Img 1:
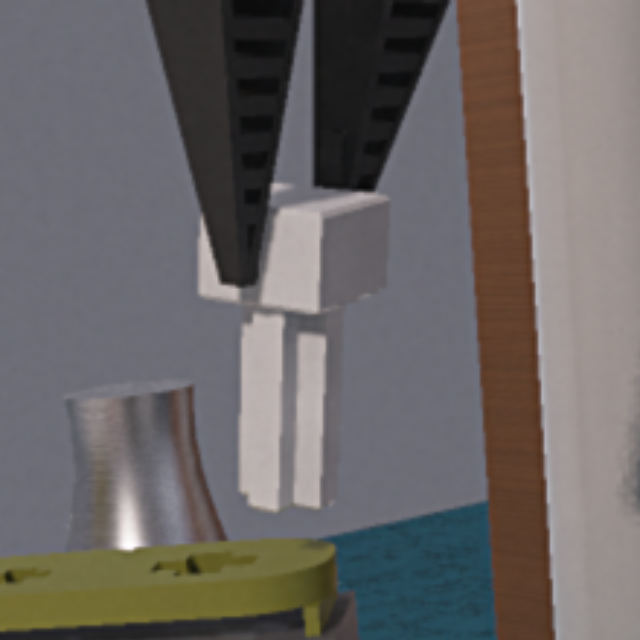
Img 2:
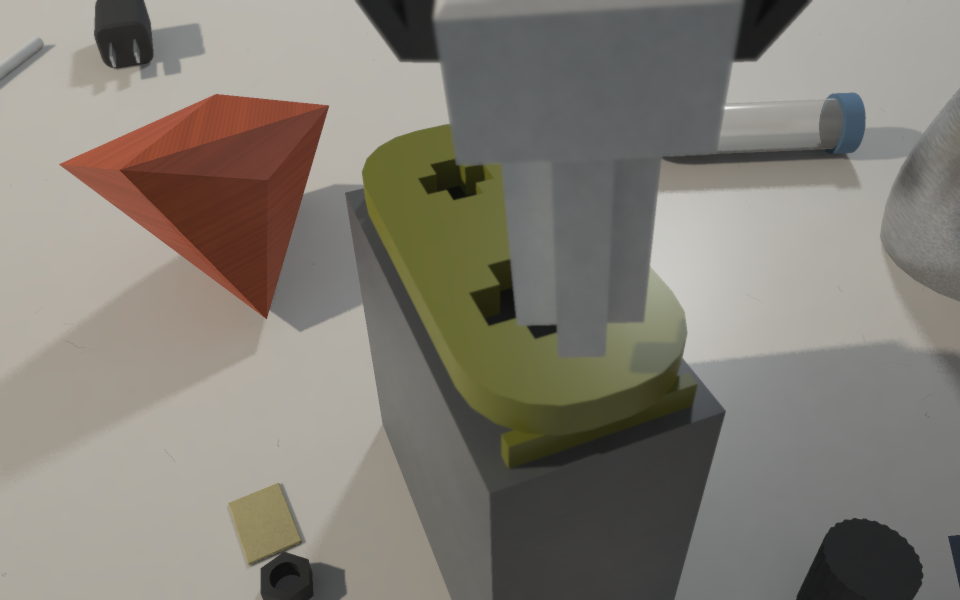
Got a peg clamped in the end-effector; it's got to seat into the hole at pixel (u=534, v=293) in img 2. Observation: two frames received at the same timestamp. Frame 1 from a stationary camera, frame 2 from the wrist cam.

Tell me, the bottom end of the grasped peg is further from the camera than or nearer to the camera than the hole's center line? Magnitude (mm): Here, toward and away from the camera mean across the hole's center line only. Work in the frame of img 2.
nearer, 17.7 mm
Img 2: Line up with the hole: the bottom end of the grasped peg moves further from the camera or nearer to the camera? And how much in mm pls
further, 17.7 mm
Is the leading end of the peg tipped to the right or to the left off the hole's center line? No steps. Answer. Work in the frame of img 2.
right
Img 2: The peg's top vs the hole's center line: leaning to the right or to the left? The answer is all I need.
left
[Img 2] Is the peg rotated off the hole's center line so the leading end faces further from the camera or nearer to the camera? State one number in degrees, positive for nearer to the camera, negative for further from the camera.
-10
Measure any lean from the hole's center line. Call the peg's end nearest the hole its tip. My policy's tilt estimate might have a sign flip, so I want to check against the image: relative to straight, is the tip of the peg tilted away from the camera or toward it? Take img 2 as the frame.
The tip is tilted away from the camera.
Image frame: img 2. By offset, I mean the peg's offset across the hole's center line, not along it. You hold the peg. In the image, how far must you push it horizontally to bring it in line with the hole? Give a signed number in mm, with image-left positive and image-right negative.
+7.9 mm
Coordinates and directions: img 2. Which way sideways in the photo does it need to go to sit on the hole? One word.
left
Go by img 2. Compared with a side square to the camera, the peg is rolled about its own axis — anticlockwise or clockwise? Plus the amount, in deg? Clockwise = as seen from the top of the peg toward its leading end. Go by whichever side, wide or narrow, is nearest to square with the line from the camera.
anticlockwise, 2°
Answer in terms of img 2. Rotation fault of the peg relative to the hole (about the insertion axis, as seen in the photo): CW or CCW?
CW
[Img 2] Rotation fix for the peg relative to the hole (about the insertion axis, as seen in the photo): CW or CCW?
CCW
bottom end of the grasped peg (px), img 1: [287, 500]
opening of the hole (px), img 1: [204, 563]
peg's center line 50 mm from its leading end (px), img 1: [294, 264]
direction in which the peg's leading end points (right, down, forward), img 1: [0.00, 0.92, 0.39]
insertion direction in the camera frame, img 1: [0.10, 0.96, 0.25]
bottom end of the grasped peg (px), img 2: [579, 310]
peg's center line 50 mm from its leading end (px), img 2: [579, 39]
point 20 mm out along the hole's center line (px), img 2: [536, 205]
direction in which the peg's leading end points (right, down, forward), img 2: [0.09, 0.62, 0.78]
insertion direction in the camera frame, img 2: [0.02, 0.74, 0.67]
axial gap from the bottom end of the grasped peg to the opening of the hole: 12.5 mm
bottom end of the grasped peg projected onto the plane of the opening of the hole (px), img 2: [574, 363]
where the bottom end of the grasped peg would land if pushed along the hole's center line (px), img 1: [292, 558]
